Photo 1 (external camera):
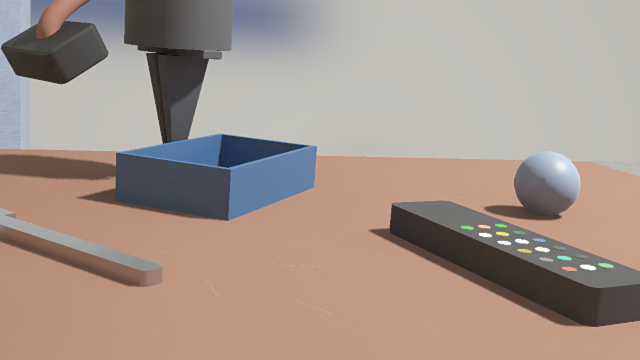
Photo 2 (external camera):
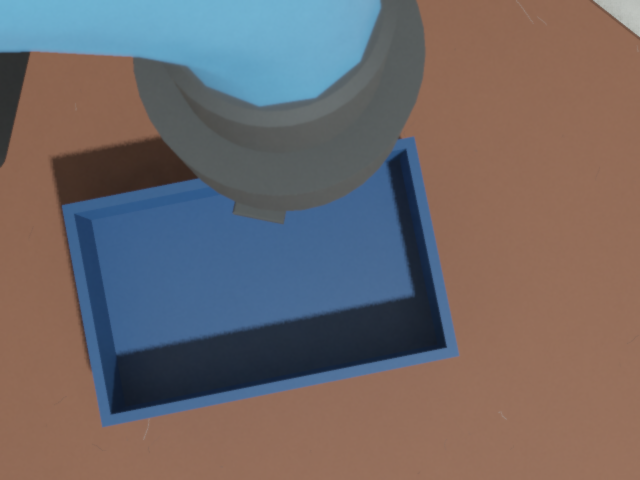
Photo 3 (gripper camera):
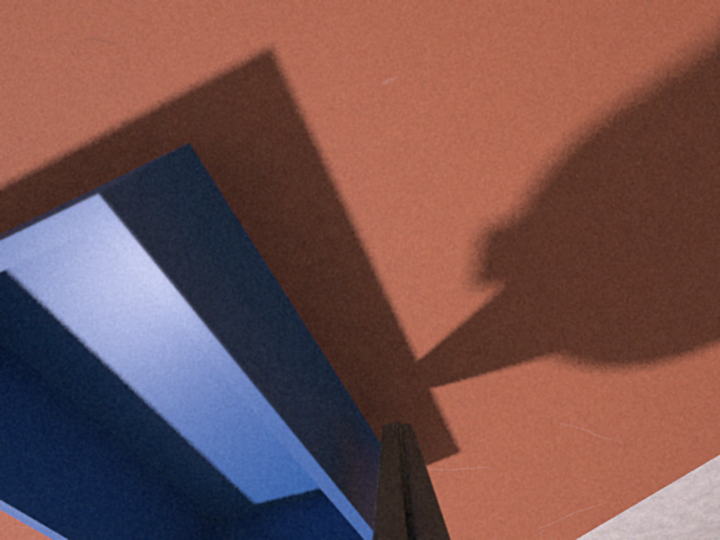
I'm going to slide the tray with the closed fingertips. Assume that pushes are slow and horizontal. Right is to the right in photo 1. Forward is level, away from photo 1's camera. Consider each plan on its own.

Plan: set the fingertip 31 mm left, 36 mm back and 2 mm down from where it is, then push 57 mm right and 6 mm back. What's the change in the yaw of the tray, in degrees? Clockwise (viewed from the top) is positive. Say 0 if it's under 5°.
0

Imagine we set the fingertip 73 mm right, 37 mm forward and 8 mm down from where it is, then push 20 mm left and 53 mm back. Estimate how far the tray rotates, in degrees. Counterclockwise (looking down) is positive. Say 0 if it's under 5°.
0

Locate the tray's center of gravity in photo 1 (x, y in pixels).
[223, 178]

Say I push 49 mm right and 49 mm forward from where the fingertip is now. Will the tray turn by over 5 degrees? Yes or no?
Yes

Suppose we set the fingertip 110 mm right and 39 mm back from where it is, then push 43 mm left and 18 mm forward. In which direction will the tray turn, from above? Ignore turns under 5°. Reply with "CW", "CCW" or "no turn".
CCW

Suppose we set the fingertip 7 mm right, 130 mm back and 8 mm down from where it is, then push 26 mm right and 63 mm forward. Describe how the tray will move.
It slides along with almost no turn.
